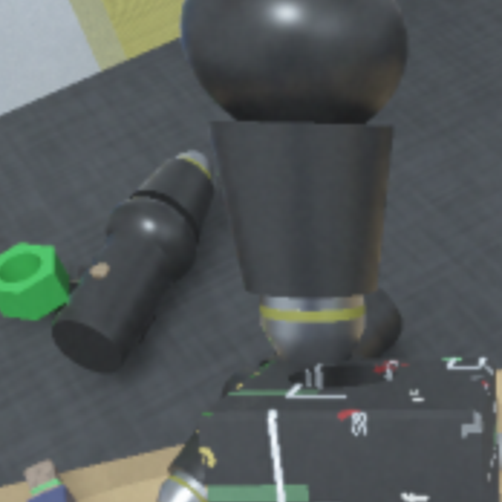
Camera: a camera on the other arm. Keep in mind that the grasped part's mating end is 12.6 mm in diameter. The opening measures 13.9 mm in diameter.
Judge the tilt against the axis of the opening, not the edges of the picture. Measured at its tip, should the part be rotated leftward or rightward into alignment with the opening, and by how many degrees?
Rightward, 2°

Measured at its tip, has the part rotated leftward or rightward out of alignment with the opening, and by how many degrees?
Leftward, 2°

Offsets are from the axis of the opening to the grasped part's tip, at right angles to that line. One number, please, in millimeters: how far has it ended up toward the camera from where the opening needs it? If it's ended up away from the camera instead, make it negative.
+2.9 mm

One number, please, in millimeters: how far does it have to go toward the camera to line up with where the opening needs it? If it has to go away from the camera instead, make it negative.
-2.9 mm

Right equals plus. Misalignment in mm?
-3.1 mm

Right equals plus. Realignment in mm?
3.1 mm
